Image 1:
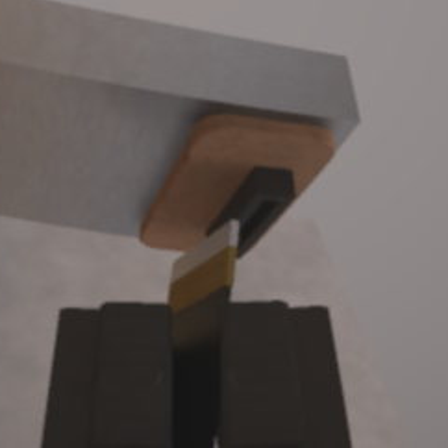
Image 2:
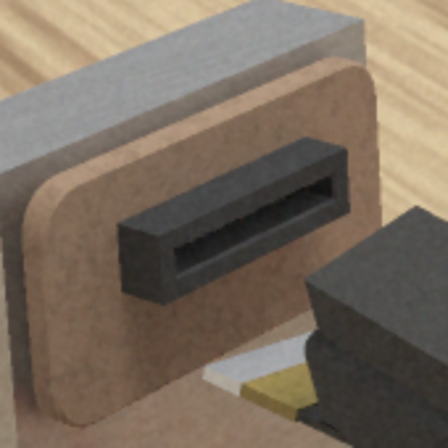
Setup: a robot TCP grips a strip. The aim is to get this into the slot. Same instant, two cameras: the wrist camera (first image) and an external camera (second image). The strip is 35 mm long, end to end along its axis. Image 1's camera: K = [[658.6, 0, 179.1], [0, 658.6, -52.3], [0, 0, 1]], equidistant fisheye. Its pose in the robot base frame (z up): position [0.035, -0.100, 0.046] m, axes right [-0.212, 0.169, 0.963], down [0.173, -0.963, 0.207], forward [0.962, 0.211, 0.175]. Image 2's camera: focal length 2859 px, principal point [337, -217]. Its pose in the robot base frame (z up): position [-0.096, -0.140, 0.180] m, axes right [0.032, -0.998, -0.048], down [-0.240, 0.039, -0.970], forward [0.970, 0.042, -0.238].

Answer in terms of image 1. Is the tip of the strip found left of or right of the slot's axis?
Left
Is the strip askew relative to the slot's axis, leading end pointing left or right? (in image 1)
Right
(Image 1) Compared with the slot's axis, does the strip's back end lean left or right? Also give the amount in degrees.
7° left
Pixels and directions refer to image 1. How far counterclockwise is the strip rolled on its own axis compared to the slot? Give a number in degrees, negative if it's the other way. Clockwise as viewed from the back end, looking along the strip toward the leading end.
-10
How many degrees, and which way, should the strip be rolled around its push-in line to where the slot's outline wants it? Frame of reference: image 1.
10° counterclockwise.
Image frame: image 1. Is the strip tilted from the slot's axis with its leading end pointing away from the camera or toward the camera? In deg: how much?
1° away
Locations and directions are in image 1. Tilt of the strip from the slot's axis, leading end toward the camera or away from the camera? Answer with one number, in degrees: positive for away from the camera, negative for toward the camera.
1
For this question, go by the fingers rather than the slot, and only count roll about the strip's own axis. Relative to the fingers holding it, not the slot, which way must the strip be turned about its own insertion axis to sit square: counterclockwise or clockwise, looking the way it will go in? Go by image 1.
Counterclockwise
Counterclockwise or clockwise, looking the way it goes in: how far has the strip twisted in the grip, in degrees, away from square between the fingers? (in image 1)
clockwise, 26 degrees
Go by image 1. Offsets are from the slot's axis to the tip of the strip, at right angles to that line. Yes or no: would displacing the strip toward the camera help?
No
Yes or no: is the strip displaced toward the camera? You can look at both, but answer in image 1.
Yes
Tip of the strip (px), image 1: [203, 243]
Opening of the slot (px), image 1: [247, 229]
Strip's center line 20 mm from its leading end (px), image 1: [188, 368]
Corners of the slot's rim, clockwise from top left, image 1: [264, 201], [278, 202], [233, 254], [220, 253]
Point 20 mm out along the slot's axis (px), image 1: [254, 345]
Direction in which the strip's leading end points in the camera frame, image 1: [0.12, -0.63, 0.77]
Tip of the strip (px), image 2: [277, 348]
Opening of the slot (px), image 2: [258, 224]
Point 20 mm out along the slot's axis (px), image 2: [437, 276]
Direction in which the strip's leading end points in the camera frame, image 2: [-0.77, -0.23, 0.59]
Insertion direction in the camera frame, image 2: [-0.76, -0.12, 0.64]
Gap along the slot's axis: 5.2 mm
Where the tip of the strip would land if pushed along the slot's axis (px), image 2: [233, 334]
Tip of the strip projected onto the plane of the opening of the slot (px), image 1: [203, 213]
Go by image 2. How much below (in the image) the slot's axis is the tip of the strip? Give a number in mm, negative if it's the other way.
9.7
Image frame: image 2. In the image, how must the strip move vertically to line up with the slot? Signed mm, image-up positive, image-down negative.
+9.7 mm
